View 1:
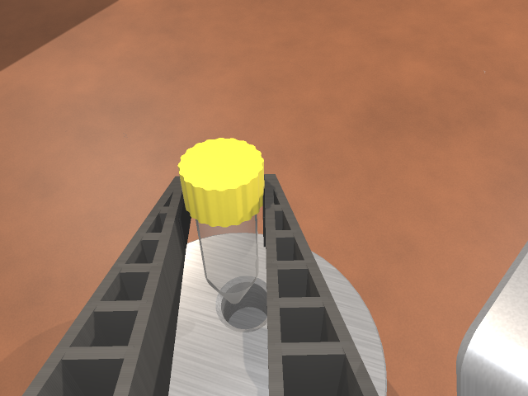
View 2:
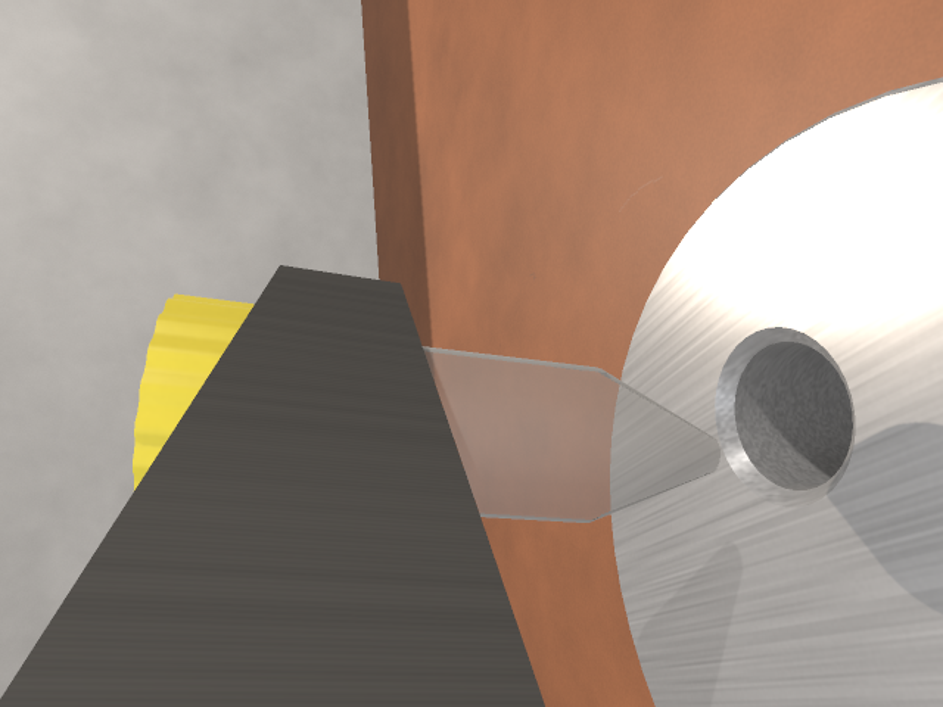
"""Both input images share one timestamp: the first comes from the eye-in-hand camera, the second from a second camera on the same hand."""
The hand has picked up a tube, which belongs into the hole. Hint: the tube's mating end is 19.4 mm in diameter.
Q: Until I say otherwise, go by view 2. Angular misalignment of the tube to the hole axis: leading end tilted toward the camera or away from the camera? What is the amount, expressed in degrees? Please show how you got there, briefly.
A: If it were straight, the tube would be seen about 50° from end-on
It's seen about 57° from end-on
Its tail end leans 57 - 50 = 7° away from the camera, so its leading end points toward the camera
=> toward, 7°
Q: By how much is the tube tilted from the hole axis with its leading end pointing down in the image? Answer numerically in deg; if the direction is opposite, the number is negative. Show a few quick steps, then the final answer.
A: Leading end at (709, 454)
50 mm back along its center line: (321, 420)
If it were straight, that would be at (324, 495)
The difference has a component of 76.6 px up in the image
At about 9.24 px/mm, that's 76.6 / 9.24 = 8.3 mm
Its tail end leans asin(8.3 / 50) = 10° that way, so its leading end points down in the image
=> 10
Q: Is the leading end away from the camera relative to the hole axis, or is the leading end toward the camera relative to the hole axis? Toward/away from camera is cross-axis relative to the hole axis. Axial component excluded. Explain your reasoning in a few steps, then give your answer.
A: View 2: leading end at (709, 454), hole at (776, 416)
View 1: leading end at (234, 298), hole at (245, 303)
Let g be the gap along the axis, d the offset away from view 2's camera, and s the offset downward in view 2
s ≈ 4.2 mm
In view 2 it looks 8.7 mm out along the axis: 0.71 g + 0.71 d - 0.02 s = 8.7
In view 1 it looks -3.9 mm across the axis (right is positive): -0.73 d - 0.68 s = -3.9
Solving: g = 10.9 mm, d = 1.4 mm
=> away
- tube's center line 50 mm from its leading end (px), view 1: (225, 204)
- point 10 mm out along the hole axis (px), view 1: (244, 293)
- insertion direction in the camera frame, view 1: [0.02, 0.59, 0.81]
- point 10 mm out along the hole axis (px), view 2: (718, 421)
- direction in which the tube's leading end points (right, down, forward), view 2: [0.96, 0.11, 0.25]
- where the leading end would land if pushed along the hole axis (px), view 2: (773, 448)
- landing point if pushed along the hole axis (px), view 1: (236, 309)
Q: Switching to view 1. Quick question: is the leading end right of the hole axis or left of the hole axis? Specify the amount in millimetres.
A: left, 4.0 mm
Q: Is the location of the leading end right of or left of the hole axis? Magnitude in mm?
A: left, 4.0 mm
